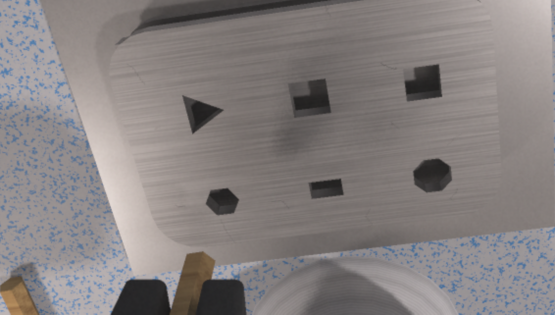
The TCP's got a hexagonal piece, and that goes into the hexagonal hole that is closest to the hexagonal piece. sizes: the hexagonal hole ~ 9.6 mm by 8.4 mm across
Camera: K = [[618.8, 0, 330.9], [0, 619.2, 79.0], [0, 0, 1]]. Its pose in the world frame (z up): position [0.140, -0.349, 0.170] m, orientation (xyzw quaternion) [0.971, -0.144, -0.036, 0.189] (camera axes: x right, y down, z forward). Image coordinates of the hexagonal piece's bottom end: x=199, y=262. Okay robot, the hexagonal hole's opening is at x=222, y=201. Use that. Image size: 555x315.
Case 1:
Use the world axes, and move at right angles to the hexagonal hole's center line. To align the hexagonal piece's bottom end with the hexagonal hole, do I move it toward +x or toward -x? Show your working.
Move to the right ≈ 0.8 mm, along [0.81, -0.59, 0.00]
Move further from the camera ≈ -3.3 mm, along [-0.59, -0.81, 0.00]
x: 0.8 × 0.81 + -3.3 × -0.59 = 2.6 mm
Answer: +x
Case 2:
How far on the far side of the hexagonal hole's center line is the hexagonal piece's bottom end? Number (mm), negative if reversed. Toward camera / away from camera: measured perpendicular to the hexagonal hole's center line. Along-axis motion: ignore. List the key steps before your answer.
Tip at x=199, y=262, hexagonal hole at x=222, y=201
Gap along the axis ≈ 22.3 mm
Pushed straight in, it lands at x=216, y=210
Its miss has a component of 10.1 px further from the camera
Scale that way ≈ 3.02 px/mm
Offset = 10.1 / 3.02 = 3.3 mm
Answer: 3.3
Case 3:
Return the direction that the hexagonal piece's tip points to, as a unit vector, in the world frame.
[0.02, 0.12, -0.99]
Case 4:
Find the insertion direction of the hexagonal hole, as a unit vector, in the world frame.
[0.00, 0.00, -1.00]
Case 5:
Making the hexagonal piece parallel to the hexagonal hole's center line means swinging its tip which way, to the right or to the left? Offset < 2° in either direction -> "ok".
right
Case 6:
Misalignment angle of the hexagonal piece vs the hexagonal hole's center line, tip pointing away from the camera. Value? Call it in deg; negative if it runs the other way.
-6
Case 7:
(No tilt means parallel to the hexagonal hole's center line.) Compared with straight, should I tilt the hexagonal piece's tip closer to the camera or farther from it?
Farther from the camera.
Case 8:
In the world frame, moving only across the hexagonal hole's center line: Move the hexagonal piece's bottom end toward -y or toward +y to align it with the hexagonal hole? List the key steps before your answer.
Move to the right ≈ 0.8 mm, along [0.81, -0.59, 0.00]
Move further from the camera ≈ -3.3 mm, along [-0.59, -0.81, 0.00]
y: 0.8 × -0.59 + -3.3 × -0.81 = 2.2 mm
Answer: +y
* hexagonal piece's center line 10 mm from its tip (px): x=191, y=294
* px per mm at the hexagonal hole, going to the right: 3.6
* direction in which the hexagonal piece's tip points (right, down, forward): [0.00, -0.48, 0.88]
